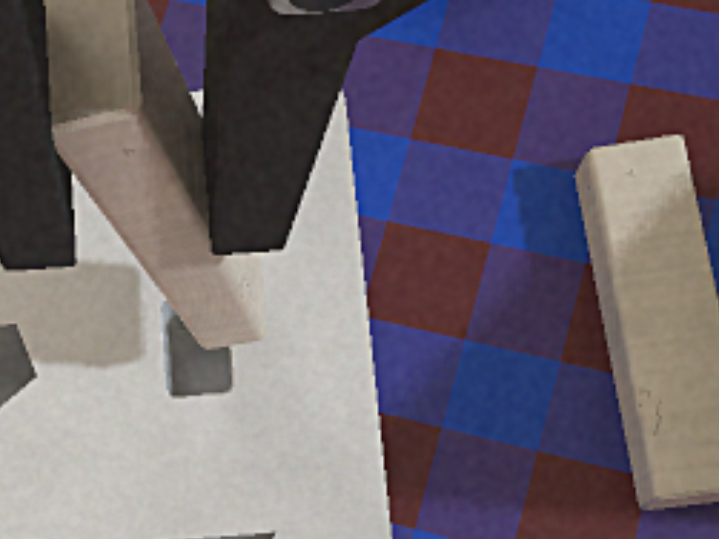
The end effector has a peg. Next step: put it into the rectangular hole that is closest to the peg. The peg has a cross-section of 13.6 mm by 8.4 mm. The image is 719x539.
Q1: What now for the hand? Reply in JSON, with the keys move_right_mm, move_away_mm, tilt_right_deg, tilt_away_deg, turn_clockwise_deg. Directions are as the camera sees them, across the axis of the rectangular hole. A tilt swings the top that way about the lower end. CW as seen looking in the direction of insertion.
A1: {"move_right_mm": -5.3, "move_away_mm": -1.0, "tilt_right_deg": 10, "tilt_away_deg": -1, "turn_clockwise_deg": 0}
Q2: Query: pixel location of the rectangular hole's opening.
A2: (195, 344)
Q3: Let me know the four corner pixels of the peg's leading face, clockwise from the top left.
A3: (197, 250), (255, 239), (264, 337), (204, 347)
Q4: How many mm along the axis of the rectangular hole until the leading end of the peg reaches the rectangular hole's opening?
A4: 12.5 mm
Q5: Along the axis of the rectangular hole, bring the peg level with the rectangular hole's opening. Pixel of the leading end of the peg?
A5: (234, 330)
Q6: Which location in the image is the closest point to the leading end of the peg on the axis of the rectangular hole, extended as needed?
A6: (188, 308)
